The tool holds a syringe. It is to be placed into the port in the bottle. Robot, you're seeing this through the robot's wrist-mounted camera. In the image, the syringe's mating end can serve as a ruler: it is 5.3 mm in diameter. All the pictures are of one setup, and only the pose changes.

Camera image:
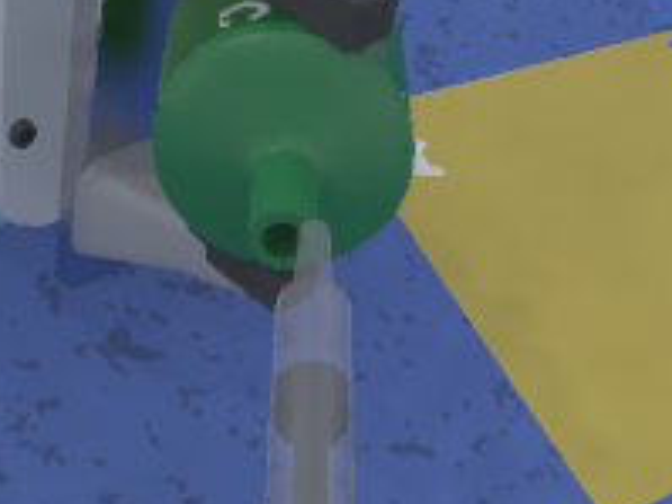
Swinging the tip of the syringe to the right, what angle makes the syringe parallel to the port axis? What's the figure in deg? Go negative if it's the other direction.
-1

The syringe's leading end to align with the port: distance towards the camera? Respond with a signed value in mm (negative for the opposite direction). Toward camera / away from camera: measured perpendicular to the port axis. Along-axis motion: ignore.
-3.2

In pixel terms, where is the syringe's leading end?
(314, 232)

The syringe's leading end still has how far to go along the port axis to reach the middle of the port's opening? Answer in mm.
2.4 mm

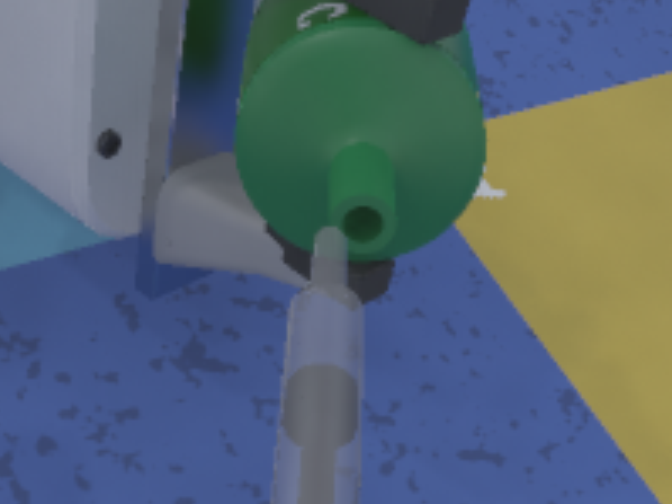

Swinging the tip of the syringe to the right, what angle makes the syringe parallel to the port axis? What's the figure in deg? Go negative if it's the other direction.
-1

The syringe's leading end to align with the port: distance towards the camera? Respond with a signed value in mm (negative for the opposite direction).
-2.9

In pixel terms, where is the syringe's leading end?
(330, 239)

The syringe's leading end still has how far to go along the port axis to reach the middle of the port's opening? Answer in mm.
8.6 mm

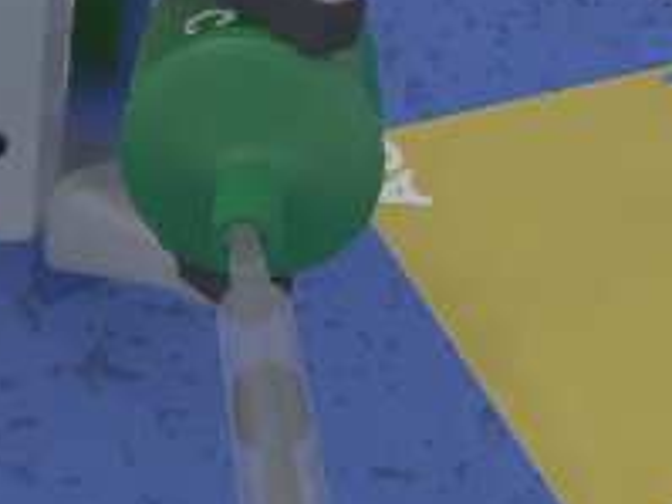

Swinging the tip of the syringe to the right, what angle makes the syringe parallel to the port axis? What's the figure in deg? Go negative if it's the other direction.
8

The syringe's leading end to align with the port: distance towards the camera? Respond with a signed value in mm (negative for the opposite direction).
-1.7

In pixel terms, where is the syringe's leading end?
(243, 237)

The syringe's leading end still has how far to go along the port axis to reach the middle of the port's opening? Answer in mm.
0.4 mm

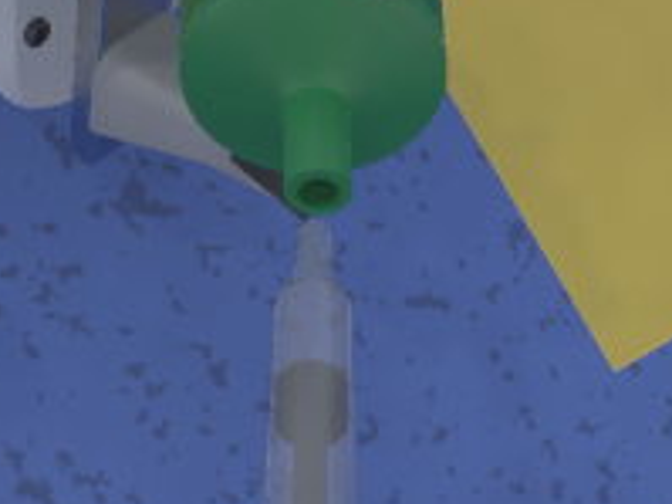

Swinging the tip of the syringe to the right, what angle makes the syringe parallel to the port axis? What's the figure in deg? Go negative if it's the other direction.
-2

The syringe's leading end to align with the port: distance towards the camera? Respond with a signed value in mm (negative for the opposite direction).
-1.7

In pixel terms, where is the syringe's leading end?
(314, 232)

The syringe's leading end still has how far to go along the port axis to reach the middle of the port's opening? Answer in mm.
8.3 mm

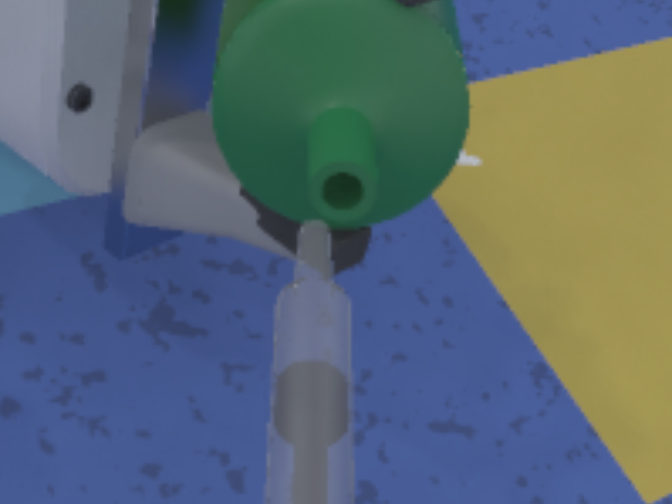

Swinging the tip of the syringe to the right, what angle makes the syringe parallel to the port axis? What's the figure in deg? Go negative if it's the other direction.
0

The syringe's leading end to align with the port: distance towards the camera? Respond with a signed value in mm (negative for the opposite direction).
1.0

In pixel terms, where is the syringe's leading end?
(314, 232)

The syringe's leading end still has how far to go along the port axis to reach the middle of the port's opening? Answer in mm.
8.9 mm

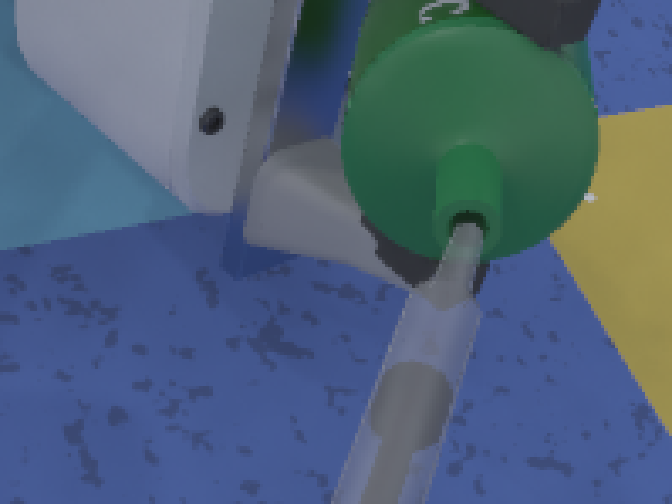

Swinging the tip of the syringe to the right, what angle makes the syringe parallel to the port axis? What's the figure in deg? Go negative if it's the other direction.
-10

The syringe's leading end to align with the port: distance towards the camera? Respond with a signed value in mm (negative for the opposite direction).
-3.6

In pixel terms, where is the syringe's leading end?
(468, 235)

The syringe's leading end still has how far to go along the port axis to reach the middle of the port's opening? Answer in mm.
7.3 mm

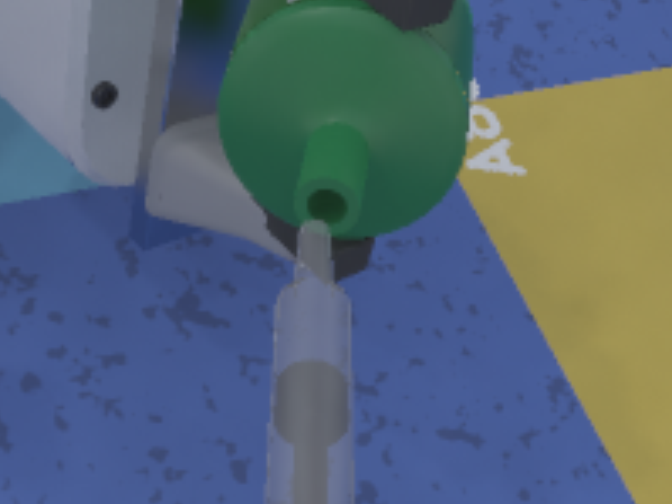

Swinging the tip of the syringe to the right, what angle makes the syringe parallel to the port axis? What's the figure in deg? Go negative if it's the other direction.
6

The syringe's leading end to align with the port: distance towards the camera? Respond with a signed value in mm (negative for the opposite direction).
-3.5

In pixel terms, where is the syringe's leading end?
(314, 232)

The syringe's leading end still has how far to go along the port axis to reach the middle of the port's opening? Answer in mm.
11.7 mm

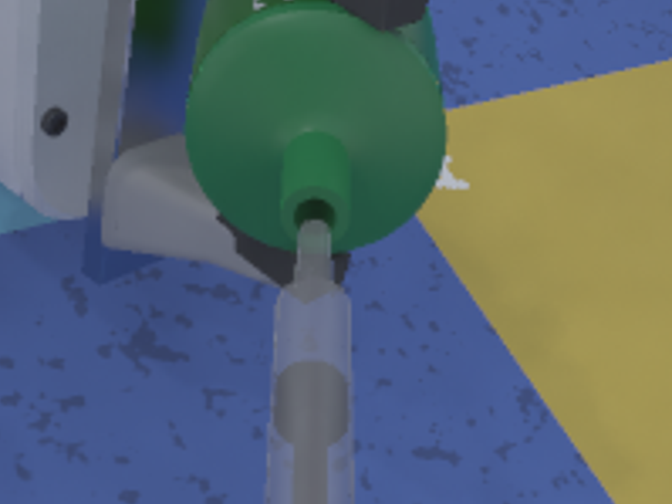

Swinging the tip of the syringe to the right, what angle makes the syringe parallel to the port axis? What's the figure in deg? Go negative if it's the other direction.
0

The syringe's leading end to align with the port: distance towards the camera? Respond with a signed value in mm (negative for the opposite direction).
0.0

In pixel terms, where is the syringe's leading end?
(314, 232)

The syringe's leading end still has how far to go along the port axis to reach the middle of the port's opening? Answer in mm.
3.9 mm
